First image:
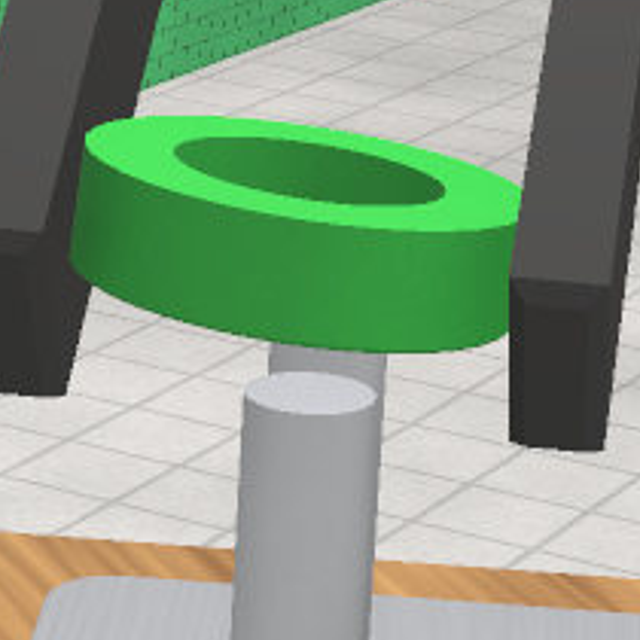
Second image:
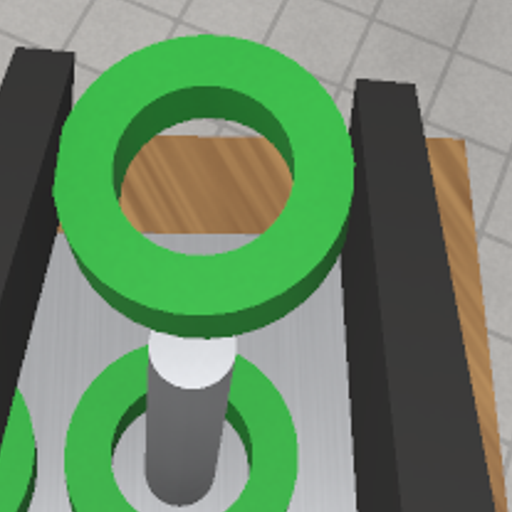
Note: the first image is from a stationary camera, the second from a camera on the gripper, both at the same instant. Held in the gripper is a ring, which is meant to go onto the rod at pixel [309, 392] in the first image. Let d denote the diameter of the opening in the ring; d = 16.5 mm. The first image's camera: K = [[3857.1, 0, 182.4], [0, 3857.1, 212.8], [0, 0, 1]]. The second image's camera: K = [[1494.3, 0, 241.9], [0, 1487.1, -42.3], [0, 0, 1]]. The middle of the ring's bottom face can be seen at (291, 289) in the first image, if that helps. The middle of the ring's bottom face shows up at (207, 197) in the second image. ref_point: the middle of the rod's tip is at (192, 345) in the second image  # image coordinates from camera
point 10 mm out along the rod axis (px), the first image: (318, 242)
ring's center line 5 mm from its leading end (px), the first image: (303, 209)
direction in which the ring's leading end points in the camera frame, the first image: [-0.14, 0.96, 0.22]
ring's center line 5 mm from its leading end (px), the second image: (204, 177)
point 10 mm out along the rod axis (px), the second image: (196, 307)
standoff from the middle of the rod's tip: 10.1 mm
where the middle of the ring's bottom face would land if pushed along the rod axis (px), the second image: (203, 240)
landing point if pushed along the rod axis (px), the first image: (282, 447)
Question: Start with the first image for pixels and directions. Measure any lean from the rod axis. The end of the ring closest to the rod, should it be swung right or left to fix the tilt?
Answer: It should be swung right.
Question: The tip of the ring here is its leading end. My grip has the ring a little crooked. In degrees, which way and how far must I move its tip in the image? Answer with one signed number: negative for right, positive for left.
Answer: -5°
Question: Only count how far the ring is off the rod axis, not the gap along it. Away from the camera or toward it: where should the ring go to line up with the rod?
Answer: Away from it
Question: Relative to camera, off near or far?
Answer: Near
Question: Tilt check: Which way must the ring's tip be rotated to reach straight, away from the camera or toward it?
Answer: The tip must be rotated 3° away from the camera.
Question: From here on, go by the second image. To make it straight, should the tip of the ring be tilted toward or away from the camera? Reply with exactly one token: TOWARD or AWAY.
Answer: TOWARD
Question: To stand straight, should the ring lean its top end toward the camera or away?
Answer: away
